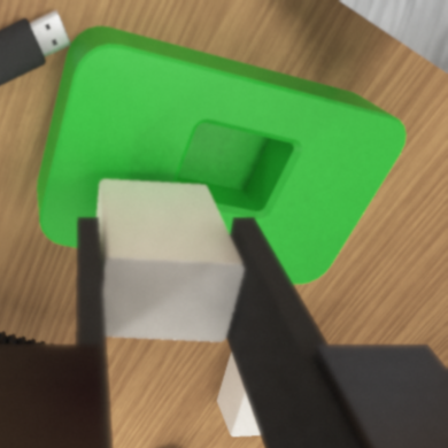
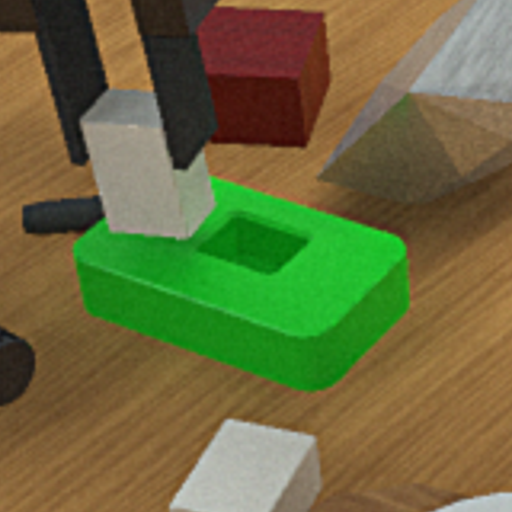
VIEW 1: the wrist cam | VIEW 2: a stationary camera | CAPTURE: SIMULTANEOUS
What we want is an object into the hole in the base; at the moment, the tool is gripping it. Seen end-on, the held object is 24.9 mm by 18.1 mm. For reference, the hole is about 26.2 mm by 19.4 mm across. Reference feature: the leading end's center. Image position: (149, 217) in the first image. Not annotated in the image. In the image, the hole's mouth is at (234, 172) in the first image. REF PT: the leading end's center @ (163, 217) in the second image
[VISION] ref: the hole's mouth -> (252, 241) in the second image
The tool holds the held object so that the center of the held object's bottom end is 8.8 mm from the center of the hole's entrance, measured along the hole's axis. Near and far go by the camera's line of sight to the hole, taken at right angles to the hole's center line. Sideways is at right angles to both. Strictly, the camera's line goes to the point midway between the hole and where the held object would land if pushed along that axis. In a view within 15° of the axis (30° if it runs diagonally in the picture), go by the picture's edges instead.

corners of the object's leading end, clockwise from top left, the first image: (99, 178), (208, 184), (194, 252), (94, 247)
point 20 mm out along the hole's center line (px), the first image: (264, 211)
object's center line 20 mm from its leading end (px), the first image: (159, 261)
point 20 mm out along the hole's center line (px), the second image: (244, 181)
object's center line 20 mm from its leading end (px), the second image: (146, 154)
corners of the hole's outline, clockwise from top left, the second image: (193, 246), (234, 211), (311, 236), (271, 273)
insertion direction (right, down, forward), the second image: [0.02, 0.73, 0.69]
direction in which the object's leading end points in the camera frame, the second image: [0.10, 0.76, 0.64]
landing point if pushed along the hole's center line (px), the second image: (167, 243)
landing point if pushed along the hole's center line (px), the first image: (142, 199)
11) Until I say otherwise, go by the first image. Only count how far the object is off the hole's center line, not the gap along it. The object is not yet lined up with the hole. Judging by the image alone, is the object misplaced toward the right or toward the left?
Toward the left
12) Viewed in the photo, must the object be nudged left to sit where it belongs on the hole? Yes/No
No
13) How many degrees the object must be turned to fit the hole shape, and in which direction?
11° clockwise
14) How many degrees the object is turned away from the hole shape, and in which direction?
11° counterclockwise
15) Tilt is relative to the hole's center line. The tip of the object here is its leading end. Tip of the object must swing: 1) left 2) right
1
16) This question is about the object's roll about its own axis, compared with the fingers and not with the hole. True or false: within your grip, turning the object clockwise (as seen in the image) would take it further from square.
True
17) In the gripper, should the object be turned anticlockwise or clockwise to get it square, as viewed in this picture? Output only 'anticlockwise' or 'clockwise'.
anticlockwise
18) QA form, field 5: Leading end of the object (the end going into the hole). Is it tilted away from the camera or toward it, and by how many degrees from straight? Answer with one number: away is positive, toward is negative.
5°
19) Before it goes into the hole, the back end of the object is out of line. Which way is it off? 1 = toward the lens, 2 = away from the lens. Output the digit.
1
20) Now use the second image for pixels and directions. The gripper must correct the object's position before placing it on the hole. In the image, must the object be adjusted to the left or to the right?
To the right
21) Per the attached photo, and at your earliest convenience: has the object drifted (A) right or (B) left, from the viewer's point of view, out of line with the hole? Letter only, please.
B
